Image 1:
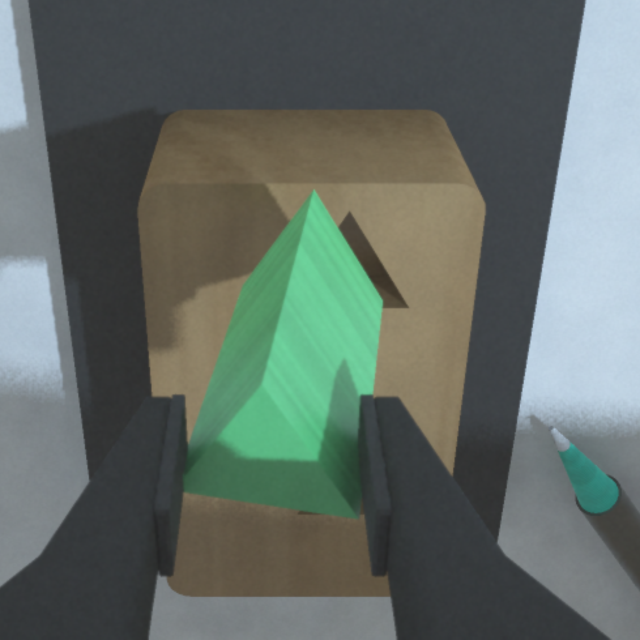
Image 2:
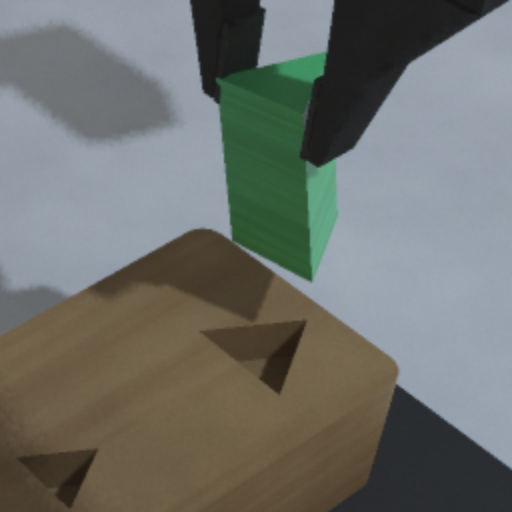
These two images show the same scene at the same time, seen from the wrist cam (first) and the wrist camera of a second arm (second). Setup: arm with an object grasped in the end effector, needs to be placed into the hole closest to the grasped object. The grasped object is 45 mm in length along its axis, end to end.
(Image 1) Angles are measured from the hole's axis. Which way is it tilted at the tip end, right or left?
right
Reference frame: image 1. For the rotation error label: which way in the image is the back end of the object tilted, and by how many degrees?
Left, 11°
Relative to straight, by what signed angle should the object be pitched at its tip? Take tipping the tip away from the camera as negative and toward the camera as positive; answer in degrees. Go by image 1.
-3°
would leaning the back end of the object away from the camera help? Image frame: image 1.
no
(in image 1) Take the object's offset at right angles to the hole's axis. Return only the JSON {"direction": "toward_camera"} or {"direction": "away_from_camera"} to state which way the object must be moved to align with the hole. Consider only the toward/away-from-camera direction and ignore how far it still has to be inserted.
{"direction": "away_from_camera"}
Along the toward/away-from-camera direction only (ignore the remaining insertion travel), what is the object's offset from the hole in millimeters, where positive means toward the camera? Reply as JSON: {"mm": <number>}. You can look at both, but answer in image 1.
{"mm": 16.2}
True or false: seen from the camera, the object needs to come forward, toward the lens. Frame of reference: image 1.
False
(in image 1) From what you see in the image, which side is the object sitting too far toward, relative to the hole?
The left
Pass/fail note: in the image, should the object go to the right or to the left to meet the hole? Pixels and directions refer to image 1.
To the right
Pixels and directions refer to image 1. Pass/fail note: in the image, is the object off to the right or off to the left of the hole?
Off to the left
